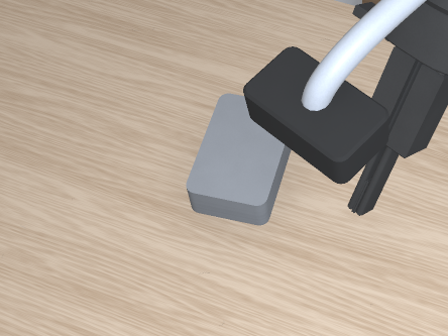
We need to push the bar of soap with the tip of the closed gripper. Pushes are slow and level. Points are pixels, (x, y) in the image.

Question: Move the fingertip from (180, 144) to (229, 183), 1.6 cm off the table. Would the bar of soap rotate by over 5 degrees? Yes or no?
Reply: Yes

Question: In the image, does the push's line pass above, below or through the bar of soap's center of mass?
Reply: Below it

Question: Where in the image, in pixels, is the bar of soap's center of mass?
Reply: (243, 157)

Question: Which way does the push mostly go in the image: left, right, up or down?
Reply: right
